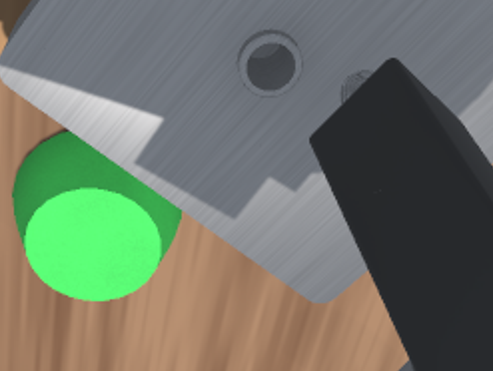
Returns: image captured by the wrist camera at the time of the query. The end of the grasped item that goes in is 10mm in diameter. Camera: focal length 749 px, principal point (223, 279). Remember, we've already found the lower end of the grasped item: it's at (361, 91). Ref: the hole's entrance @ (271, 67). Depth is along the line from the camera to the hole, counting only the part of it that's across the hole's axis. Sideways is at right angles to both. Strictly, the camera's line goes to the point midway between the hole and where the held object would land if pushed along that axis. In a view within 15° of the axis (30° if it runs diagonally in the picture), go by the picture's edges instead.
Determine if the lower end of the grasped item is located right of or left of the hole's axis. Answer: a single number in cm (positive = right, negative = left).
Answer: +1.54

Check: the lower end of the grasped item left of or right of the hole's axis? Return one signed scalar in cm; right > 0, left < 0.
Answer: +1.54
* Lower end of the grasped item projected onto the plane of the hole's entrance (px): (351, 73)
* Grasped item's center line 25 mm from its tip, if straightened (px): (391, 142)

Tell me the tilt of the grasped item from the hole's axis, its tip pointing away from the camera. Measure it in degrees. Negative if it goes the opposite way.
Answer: 0

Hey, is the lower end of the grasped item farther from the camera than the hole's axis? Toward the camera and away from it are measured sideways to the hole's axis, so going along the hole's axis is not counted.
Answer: Yes
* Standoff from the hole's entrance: 1.02 cm
